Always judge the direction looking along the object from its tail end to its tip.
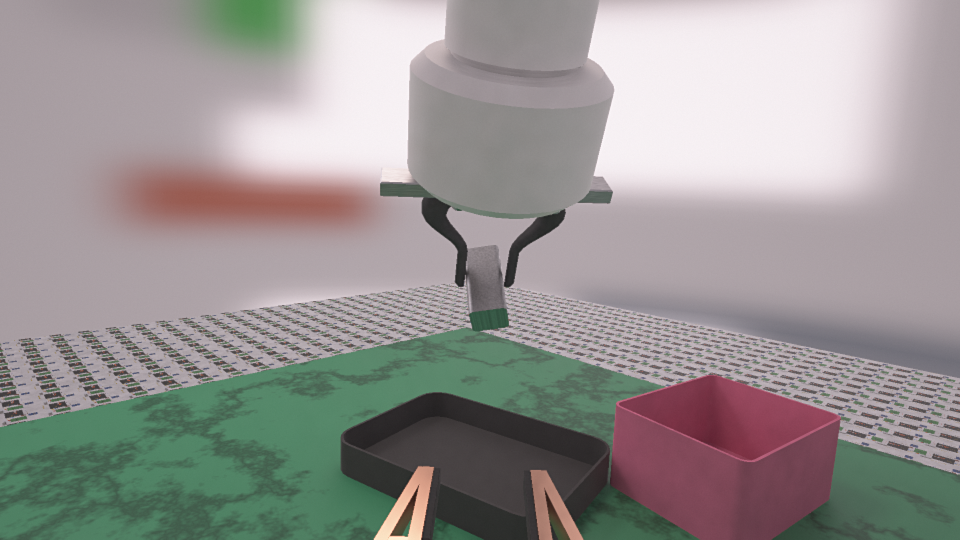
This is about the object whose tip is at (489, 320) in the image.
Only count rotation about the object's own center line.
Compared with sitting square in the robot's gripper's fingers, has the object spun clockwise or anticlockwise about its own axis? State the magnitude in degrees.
Clockwise, 14°
